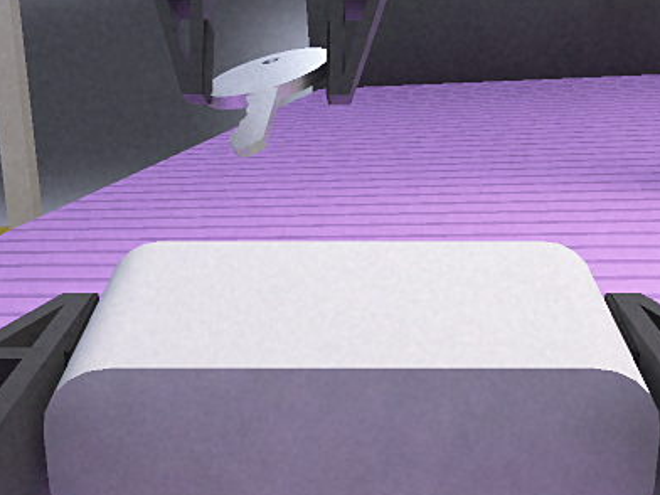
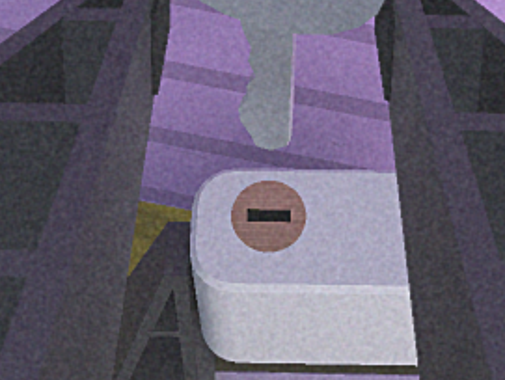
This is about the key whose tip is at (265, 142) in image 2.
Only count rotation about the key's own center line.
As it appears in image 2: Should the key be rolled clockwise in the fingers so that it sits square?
No

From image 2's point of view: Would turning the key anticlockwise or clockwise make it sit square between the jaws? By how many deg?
15° anticlockwise

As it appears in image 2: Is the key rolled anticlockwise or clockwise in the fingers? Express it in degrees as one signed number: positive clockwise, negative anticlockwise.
15

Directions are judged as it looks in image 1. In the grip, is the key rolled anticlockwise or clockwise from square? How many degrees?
15° anticlockwise
